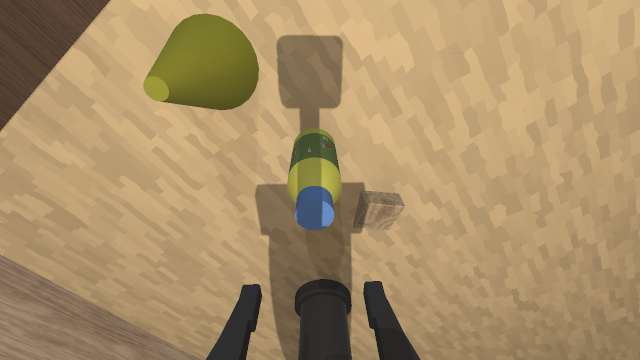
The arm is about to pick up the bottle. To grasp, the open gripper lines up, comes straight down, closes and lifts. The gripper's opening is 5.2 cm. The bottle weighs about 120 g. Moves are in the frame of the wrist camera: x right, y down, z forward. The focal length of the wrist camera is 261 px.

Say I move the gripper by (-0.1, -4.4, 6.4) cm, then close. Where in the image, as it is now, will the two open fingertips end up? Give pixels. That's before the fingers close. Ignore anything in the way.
(279, 195) and (348, 193)

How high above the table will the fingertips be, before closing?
10.3 cm

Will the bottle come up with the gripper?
Yes.
